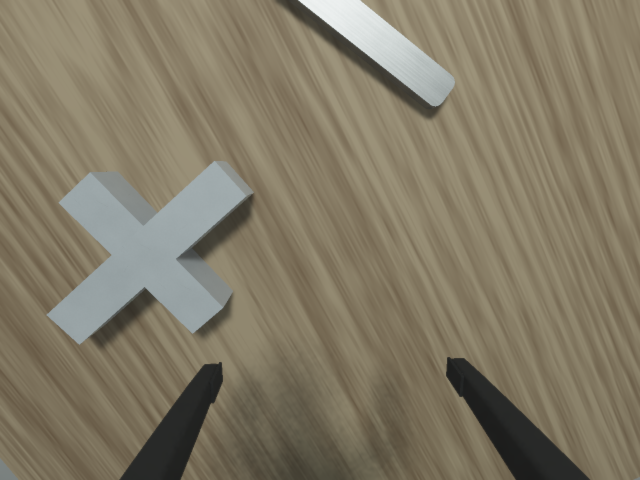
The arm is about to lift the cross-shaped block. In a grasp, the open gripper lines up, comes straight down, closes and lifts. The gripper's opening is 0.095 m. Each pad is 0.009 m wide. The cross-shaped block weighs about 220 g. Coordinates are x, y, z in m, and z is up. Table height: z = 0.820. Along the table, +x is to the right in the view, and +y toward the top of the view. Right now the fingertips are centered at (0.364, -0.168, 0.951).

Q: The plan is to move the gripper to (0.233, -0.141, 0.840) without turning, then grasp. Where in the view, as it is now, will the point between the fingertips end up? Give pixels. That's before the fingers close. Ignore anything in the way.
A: (136, 249)

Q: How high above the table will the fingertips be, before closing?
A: 0.020 m

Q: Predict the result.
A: It's held firmly, and lifts cleanly.
